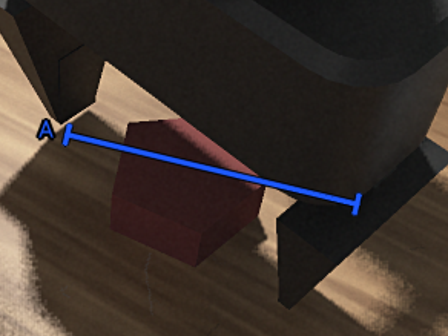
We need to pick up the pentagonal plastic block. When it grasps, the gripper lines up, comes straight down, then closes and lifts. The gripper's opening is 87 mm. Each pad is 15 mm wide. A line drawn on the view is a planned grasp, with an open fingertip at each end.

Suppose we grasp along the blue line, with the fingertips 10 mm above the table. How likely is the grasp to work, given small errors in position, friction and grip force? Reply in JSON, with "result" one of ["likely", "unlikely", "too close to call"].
{"result": "likely"}
